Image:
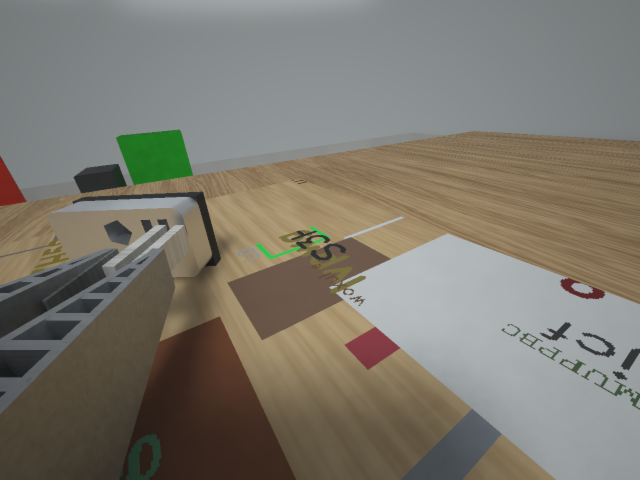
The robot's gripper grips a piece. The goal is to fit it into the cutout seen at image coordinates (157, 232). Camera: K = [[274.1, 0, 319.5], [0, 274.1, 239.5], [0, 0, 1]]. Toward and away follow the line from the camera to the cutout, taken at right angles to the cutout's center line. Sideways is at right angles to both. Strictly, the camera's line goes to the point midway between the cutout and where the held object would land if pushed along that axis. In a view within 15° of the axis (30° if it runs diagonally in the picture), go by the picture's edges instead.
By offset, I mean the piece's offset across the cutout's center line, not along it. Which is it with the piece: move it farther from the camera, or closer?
Move it farther from the camera, 10.6 mm.
